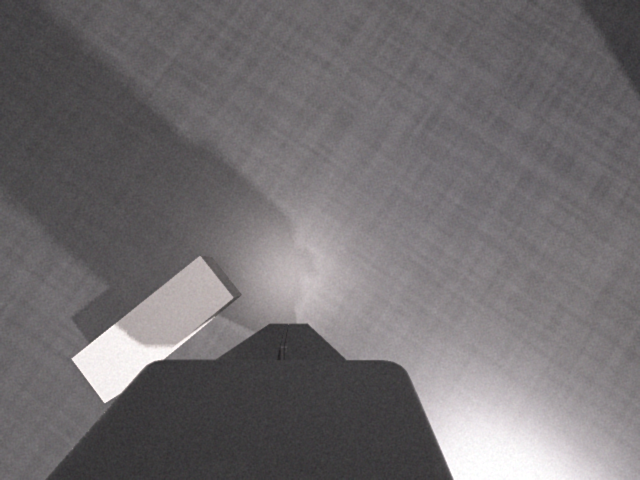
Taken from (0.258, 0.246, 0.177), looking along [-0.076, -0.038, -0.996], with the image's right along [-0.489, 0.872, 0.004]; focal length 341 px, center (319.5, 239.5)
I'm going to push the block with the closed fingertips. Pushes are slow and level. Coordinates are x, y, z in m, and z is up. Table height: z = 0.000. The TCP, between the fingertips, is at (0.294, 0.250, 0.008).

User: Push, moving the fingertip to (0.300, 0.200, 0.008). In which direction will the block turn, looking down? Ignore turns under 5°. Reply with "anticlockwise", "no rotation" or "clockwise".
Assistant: anticlockwise

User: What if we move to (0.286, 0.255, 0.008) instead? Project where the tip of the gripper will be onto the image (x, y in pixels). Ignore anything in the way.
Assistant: (307, 327)

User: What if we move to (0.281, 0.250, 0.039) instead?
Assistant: (298, 323)

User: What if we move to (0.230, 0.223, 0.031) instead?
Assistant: (304, 187)

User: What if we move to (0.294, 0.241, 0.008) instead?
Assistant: (273, 328)
